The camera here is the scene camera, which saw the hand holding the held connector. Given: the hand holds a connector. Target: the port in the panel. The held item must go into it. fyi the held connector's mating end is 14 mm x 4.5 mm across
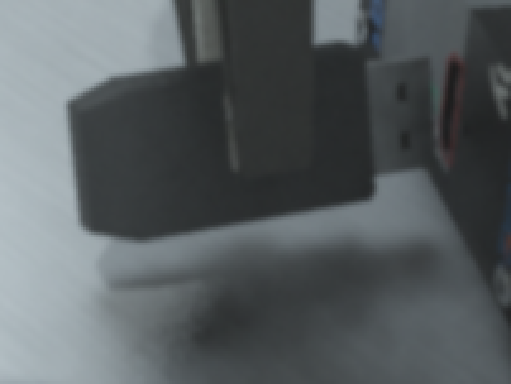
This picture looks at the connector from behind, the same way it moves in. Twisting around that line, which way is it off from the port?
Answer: Counterclockwise.
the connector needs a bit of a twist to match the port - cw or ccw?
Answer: cw
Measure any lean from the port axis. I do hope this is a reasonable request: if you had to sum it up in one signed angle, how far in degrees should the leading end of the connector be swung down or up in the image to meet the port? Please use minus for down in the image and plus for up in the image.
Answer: -5°
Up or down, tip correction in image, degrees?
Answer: Down 5°
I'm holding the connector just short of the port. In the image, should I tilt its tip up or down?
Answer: Down
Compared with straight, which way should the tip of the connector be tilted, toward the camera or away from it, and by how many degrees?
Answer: Toward the camera, 6°
